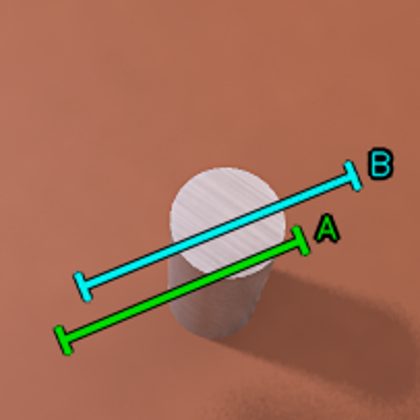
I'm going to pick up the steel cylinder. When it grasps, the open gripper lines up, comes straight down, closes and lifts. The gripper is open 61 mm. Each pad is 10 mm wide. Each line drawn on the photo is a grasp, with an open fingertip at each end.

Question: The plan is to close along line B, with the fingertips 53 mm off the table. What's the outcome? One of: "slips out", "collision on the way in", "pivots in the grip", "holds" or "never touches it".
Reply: holds
